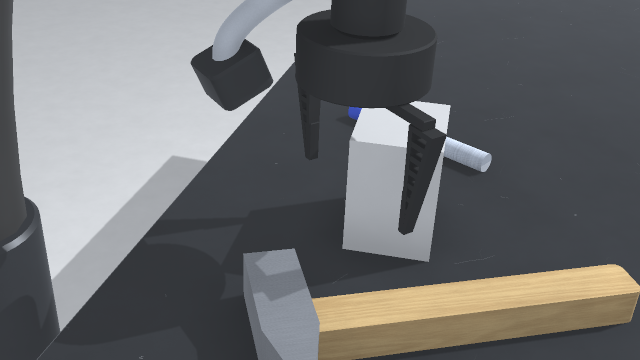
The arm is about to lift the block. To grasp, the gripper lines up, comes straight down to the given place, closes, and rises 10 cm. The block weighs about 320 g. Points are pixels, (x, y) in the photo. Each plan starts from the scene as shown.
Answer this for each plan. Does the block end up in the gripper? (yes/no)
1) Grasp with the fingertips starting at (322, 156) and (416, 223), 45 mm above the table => no
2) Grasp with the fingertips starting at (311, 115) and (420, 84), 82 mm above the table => no
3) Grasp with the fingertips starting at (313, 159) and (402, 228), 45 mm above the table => no
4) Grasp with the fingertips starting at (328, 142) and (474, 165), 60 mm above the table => yes
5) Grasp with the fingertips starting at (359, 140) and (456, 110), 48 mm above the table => no
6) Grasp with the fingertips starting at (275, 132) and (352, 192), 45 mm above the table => no
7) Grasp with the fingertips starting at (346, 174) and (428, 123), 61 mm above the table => yes
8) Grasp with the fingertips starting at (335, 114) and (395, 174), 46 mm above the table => no
